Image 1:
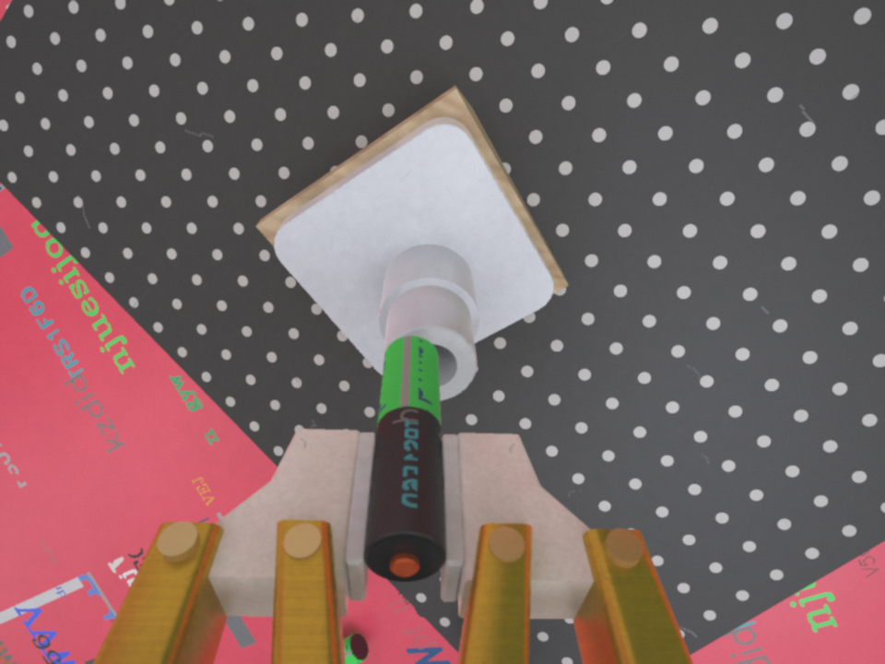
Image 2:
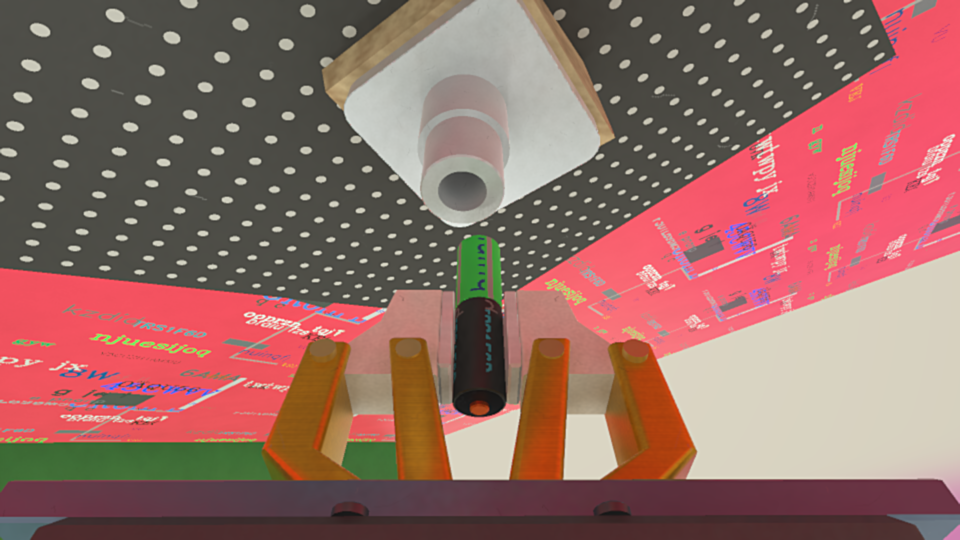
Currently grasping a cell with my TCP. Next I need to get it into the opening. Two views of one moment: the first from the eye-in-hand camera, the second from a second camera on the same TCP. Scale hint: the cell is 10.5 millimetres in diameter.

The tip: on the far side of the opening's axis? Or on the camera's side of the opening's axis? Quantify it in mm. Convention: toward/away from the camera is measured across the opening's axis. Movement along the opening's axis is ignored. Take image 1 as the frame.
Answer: 10.1 mm to the camera's side
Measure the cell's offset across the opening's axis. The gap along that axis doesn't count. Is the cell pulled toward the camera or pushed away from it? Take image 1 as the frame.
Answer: pulled
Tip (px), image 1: (411, 357)
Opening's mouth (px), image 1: (429, 366)
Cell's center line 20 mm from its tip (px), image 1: (409, 428)
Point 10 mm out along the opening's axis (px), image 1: (430, 395)
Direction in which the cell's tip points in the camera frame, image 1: [-0.02, -0.55, 0.84]
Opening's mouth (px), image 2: (462, 191)
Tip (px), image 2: (478, 250)
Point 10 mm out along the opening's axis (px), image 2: (461, 217)
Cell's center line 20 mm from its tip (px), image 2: (479, 310)
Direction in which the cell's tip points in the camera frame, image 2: [-0.01, -0.71, 0.70]
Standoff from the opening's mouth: 10.4 mm
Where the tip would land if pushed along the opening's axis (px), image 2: (478, 223)
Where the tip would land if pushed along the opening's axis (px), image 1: (412, 328)
